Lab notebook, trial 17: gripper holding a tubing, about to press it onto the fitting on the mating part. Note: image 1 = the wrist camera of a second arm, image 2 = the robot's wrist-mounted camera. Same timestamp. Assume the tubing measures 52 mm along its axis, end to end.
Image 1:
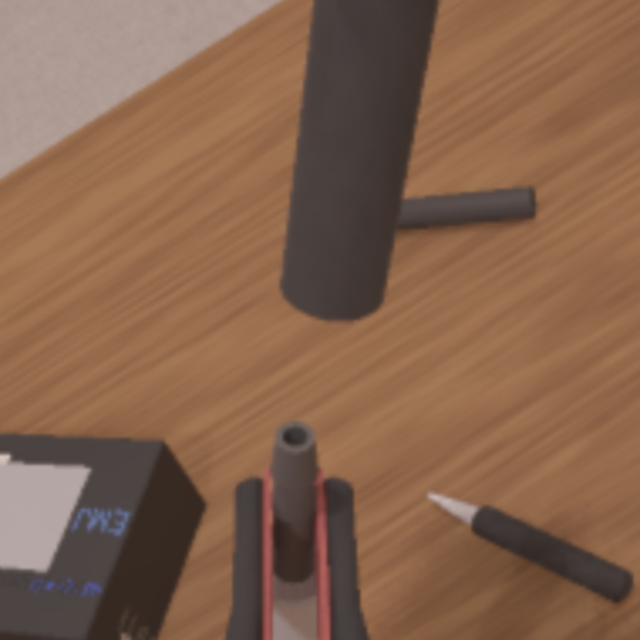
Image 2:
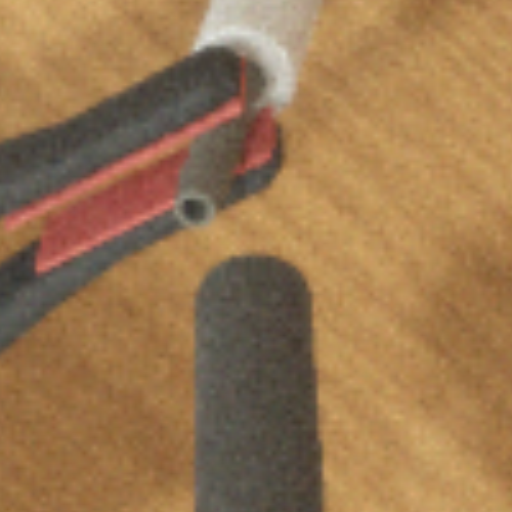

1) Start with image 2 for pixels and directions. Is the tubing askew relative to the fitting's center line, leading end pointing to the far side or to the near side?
far side
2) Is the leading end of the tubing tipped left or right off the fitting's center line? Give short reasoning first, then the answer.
Leading end at (253, 299)
20 mm back along its center line: (258, 455)
If it were straight, that would be at (207, 453)
The difference has a component of 48.8 px right
At about 13.08 px/mm, that's 48.8 / 13.08 = 3.7 mm
Its back end leans asin(3.7 / 20) = 11° that way, so its leading end points left
=> left
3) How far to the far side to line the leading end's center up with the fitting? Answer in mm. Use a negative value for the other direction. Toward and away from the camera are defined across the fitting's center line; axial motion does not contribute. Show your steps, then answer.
Image 2: leading end at (253, 299), fitting at (194, 210)
Image 1: leading end at (331, 292), fitting at (295, 436)
Let g be the gap along the axis, d the offset away from image 2's camera, and s the offset to the right in image 2
s ≈ 7.1 mm
In image 2 it looks 5.3 mm out along the axis: 0.58 g + 0.81 d - 0.03 s = 5.3
In image 1 it looks 13.3 mm out along the axis: 0.62 g - 0.54 d + 0.57 s = 13.3
Solving: g = 12.8 mm, d = -2.4 mm
=> 2.4
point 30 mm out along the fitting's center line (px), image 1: (299, 198)
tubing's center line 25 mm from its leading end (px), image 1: (371, 33)
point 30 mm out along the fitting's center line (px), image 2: (120, 424)
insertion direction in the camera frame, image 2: [0.19, -0.68, 0.71]
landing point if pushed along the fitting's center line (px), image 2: (278, 213)
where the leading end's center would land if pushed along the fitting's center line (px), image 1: (327, 383)
